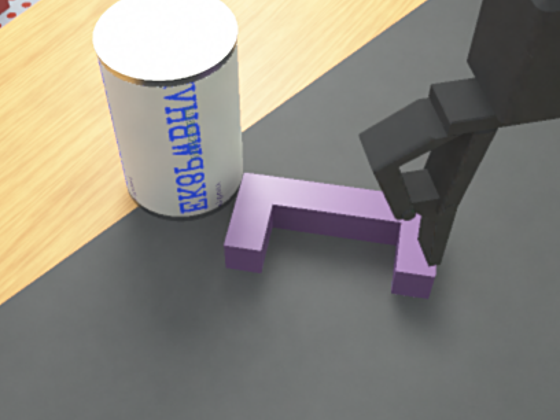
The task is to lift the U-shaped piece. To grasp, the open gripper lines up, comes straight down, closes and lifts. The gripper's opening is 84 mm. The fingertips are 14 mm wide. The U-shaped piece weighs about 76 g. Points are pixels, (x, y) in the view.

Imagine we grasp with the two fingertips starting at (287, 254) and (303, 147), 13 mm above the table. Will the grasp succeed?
Yes
